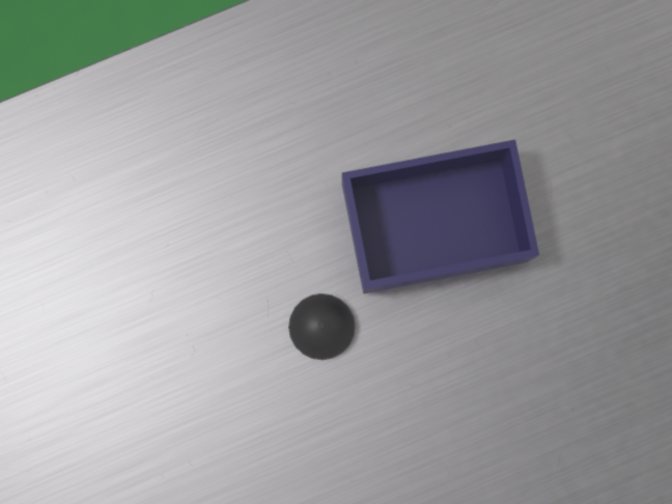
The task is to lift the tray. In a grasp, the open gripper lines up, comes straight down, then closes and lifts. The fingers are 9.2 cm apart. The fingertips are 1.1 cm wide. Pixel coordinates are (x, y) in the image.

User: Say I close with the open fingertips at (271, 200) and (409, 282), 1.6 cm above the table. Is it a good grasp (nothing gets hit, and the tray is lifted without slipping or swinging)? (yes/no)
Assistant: no
